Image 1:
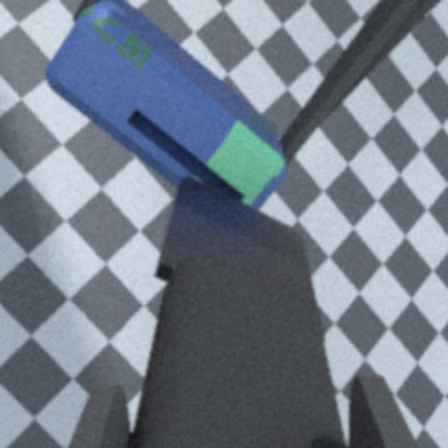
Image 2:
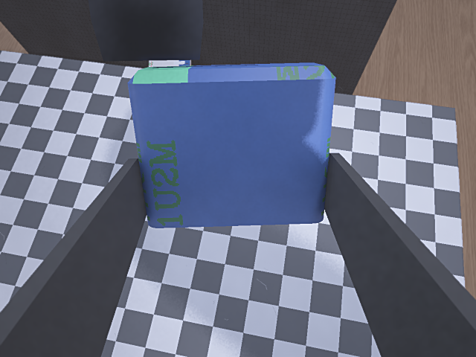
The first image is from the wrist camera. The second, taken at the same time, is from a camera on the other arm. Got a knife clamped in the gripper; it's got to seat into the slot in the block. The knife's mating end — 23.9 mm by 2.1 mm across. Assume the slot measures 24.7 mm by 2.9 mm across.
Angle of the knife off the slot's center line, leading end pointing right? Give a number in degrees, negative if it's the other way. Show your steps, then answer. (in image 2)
Leading end at (153, 60)
10 mm back along its center line: (148, 12)
If it were straight, that would be at (147, 12)
The difference has a component of 0.9 px right
At about 4.65 px/mm, that's 0.9 / 4.65 = 0.2 mm
Its tail end leans asin(0.2 / 10) = 1° that way, so its leading end points left
So: -1
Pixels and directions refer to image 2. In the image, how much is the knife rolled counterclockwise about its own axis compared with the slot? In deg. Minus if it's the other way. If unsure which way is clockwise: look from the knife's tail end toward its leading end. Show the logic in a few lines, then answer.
Across its leading end, its midline runs from (103, 61) to (199, 59)
Matched to the slot, that would run from (106, 60) to (199, 60)
So it's rolled about 12° counterclockwise
So: +12
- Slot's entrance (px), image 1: (187, 159)
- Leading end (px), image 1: (240, 204)
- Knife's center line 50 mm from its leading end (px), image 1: (241, 293)
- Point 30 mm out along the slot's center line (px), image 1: (180, 201)
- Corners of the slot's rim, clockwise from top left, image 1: (135, 108), (245, 196), (235, 208), (126, 121)
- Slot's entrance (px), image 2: (206, 66)
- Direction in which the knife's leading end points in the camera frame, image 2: [0.00, 0.93, 0.38]
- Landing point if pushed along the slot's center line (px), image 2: (153, 67)
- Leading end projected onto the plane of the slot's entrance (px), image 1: (240, 202)
